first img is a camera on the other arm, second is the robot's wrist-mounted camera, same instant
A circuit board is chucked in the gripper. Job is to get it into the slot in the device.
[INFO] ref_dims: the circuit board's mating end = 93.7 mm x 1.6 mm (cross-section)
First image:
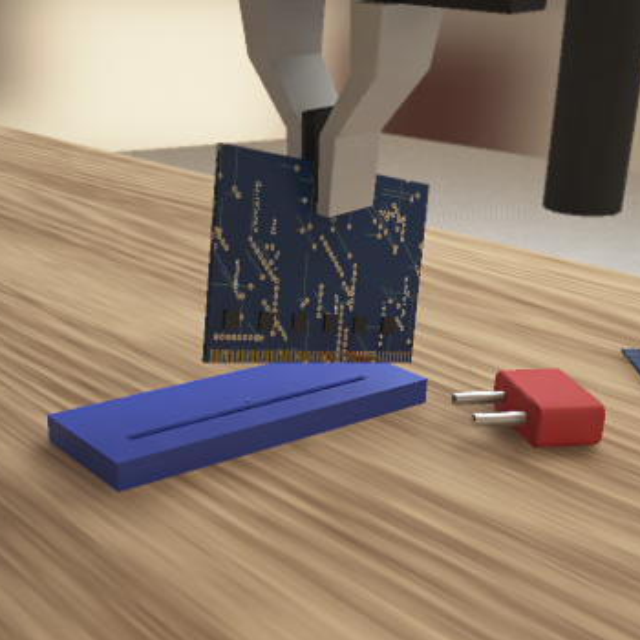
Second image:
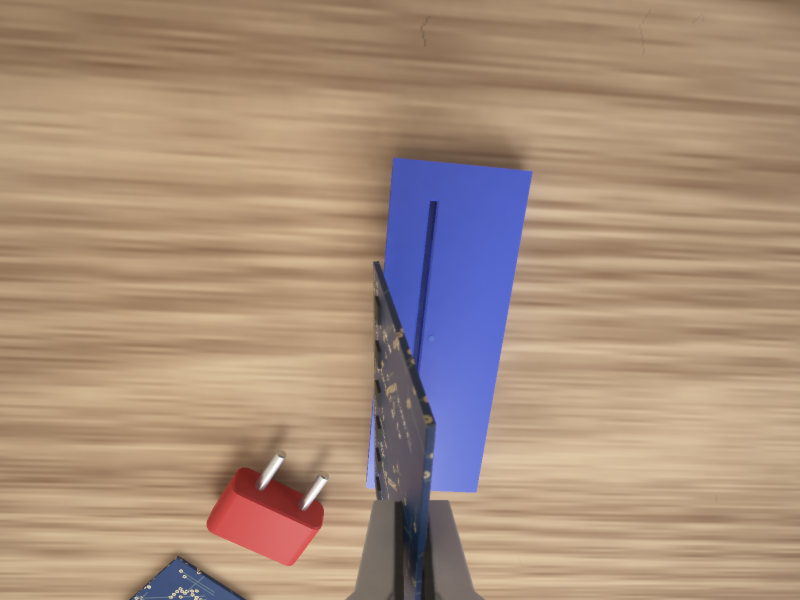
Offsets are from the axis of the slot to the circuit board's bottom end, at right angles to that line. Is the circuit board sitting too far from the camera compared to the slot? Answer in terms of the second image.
Yes
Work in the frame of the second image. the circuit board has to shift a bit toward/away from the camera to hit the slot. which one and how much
toward, 11.0 mm
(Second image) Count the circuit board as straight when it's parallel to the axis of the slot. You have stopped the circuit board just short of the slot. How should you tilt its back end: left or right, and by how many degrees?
Left, 7°
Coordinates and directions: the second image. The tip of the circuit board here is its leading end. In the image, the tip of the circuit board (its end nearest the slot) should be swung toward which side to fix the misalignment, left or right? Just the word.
right
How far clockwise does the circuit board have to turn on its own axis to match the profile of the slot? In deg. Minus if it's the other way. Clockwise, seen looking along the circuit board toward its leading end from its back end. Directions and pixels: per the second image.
5
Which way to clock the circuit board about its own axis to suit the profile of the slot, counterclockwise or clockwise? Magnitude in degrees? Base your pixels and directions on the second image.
Clockwise, 5°
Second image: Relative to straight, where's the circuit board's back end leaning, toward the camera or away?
It's leaning away from the camera.
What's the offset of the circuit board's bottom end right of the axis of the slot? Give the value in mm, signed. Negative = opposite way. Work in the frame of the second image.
-16.1
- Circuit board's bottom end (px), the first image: [317, 363]
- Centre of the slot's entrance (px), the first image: [255, 405]
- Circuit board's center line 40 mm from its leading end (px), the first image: [328, 235]
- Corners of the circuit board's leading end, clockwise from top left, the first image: [208, 362], [403, 362], [406, 363], [212, 363]
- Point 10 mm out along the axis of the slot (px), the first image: [256, 376]
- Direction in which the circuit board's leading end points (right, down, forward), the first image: [-0.08, 0.98, 0.16]
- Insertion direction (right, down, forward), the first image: [-0.03, 0.92, 0.40]
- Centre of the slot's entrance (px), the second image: [418, 337]
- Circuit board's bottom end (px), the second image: [376, 392]
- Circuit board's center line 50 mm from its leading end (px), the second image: [407, 537]
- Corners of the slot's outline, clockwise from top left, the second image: [429, 206], [436, 206], [409, 447], [403, 447]
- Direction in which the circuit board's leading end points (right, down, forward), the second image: [-0.19, -0.49, 0.85]
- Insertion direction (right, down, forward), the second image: [-0.05, -0.30, 0.95]
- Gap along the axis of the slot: 15.8 mm
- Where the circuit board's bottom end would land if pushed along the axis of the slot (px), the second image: [376, 370]
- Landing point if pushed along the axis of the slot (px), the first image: [315, 409]
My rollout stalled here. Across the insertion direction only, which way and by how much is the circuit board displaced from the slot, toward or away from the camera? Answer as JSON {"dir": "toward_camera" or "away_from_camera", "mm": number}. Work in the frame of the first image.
{"dir": "toward_camera", "mm": 2.2}
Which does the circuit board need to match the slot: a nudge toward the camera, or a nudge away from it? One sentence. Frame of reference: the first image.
It needs a nudge away from the camera.
